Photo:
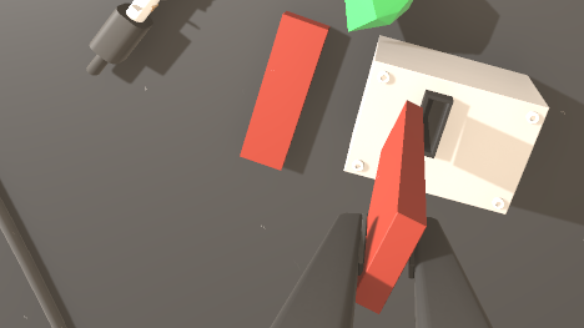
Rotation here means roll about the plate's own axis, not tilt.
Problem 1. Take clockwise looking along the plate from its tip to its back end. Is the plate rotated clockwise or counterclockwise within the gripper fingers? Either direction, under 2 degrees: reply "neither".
Counterclockwise

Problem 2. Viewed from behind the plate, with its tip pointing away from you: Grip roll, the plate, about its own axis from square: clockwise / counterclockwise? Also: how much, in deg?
24 degrees clockwise
